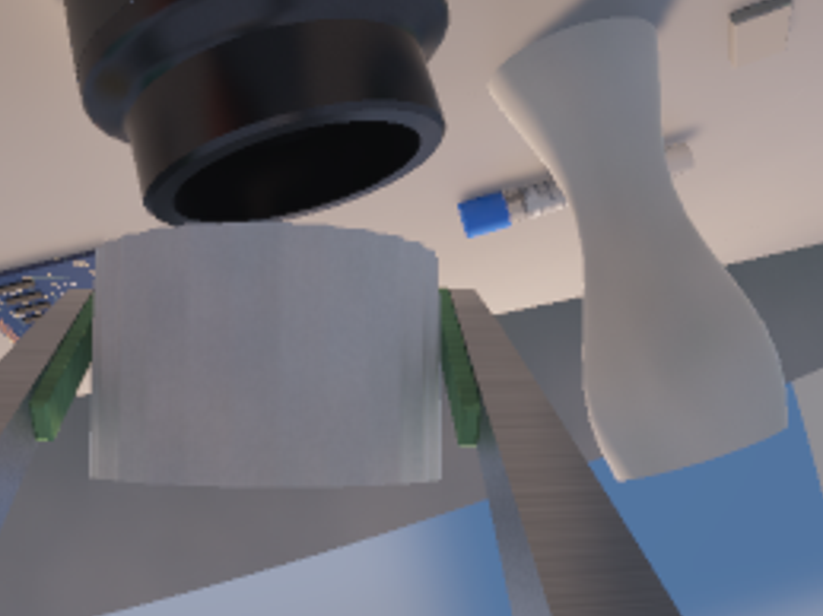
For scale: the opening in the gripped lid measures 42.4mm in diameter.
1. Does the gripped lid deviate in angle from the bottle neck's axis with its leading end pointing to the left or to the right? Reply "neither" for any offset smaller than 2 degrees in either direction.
right
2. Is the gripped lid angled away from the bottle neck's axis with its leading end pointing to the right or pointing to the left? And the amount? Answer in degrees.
15.2 degrees right
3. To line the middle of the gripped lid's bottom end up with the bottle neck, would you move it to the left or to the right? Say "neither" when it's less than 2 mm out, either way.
right
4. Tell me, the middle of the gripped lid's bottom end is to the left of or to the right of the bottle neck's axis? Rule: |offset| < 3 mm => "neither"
left
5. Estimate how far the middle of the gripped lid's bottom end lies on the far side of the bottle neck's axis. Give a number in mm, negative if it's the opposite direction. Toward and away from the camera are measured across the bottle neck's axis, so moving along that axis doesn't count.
5.1
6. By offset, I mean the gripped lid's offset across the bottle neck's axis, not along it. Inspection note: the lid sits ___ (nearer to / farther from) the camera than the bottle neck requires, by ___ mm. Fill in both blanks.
Farther from, 5.1 mm
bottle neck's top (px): (298, 176)
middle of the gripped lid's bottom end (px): (266, 261)
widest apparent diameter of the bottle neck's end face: 299 px
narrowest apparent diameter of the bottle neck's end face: 94 px
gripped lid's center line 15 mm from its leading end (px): (265, 371)
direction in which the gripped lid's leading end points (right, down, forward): [0.00, -0.98, 0.19]
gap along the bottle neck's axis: 8.9 mm
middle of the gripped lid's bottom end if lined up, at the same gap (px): (315, 238)
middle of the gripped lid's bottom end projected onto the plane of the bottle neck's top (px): (251, 200)
